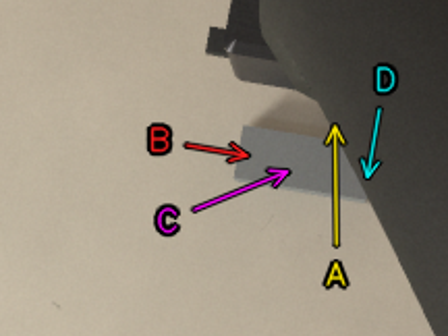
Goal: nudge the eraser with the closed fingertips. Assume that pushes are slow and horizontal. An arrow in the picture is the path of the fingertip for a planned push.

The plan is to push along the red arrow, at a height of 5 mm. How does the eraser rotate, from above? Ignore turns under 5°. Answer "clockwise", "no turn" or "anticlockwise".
no turn
